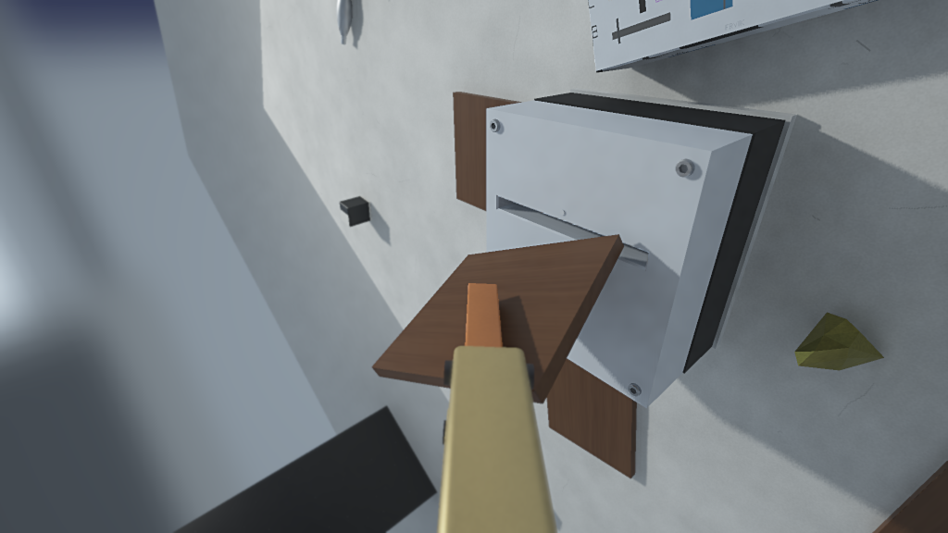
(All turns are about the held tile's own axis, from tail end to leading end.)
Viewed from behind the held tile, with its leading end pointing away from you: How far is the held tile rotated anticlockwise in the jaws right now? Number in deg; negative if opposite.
25.6
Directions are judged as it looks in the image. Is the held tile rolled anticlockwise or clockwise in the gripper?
anticlockwise
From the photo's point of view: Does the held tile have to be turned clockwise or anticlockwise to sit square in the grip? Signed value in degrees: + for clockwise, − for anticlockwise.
25.6
